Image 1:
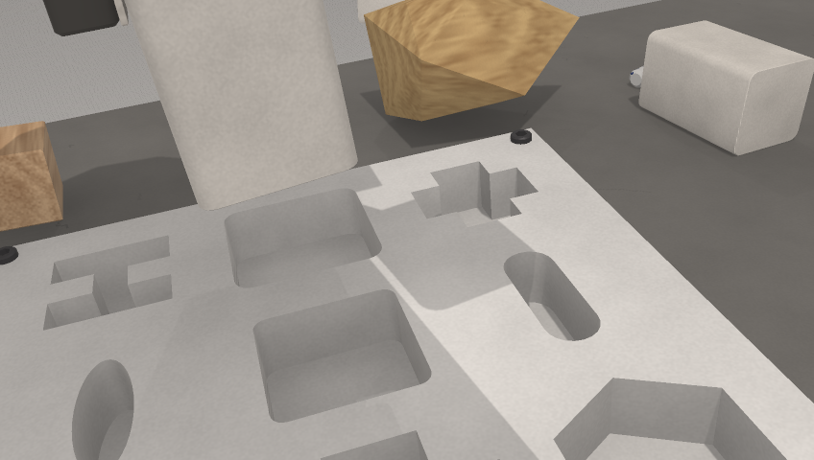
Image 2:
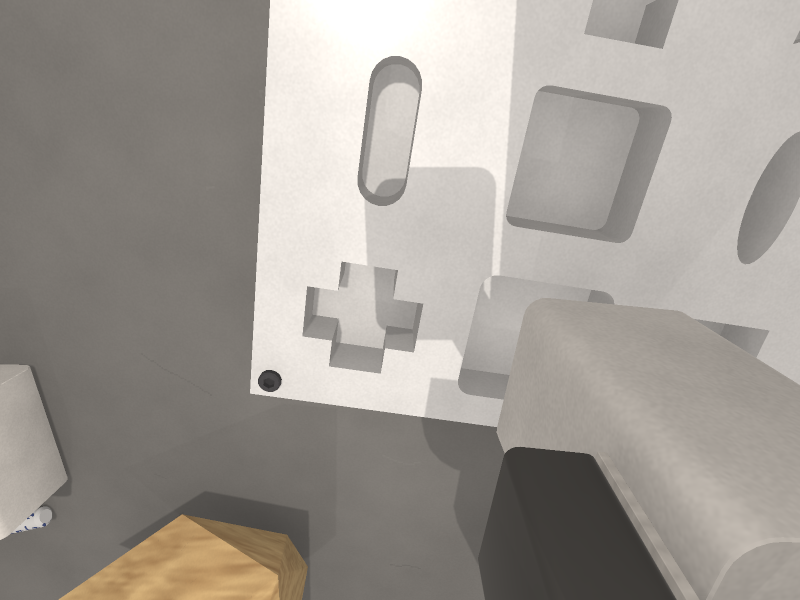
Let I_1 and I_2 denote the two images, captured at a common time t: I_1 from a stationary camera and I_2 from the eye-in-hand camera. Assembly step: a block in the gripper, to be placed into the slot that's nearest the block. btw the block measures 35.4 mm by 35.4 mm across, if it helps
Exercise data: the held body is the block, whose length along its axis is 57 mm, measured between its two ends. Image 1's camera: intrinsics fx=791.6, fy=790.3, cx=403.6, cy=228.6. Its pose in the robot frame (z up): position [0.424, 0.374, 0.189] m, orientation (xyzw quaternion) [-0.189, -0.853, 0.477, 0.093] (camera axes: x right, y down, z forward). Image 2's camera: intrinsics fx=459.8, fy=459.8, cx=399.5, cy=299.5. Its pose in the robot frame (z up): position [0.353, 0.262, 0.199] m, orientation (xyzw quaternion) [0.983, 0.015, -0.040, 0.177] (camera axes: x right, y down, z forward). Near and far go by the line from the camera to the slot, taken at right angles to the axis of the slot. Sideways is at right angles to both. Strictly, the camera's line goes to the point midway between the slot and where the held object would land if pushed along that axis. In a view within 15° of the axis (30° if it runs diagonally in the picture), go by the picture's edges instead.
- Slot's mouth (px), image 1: [299, 233]
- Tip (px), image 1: [268, 155]
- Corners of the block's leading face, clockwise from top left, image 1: [185, 145], [324, 106], [362, 166], [200, 215]
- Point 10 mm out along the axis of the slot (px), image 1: [292, 200]
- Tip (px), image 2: [589, 379]
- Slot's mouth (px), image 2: [533, 345]
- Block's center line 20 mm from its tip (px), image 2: [639, 440]
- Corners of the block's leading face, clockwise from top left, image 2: [527, 295], [694, 311], [641, 451], [493, 441]
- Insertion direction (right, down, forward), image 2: [0.00, -0.36, 0.93]
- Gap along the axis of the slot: 26.1 mm
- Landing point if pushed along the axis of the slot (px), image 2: [551, 329]
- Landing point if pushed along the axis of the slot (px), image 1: [289, 248]
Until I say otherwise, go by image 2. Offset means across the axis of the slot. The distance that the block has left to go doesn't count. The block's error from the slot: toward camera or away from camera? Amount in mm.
Toward camera, 1.5 mm.
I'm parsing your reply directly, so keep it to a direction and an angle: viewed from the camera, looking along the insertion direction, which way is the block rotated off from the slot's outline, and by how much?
counterclockwise 2.2°
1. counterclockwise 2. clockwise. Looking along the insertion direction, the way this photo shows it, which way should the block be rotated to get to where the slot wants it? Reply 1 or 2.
2
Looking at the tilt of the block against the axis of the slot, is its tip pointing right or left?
Left
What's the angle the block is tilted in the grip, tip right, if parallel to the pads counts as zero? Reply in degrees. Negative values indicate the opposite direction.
-3.2
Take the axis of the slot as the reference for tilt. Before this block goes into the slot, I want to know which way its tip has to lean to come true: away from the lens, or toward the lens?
Away from the lens
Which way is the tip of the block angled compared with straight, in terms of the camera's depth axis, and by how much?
Toward the camera, 2.2°
